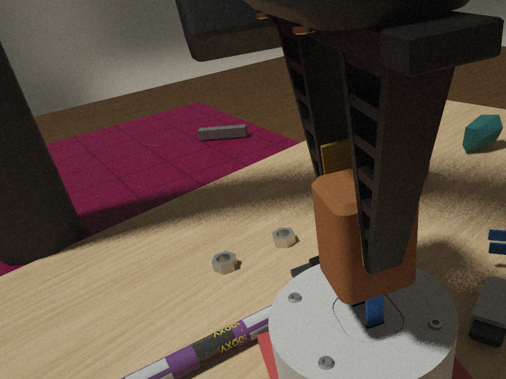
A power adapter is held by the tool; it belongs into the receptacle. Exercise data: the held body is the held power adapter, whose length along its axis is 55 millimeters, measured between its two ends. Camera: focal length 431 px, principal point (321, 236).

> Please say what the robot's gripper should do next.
It's lined up and straight, so guide it straight in.
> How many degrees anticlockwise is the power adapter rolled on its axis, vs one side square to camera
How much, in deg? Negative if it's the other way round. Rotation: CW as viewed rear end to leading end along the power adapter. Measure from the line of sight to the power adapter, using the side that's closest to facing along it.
23.9
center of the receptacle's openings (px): (367, 313)
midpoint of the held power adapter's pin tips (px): (367, 312)
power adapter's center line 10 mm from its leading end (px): (366, 292)
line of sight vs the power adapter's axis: 46.2°
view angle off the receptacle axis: 46.1°
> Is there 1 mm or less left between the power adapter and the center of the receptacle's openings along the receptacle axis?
yes
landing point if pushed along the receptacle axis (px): (367, 313)
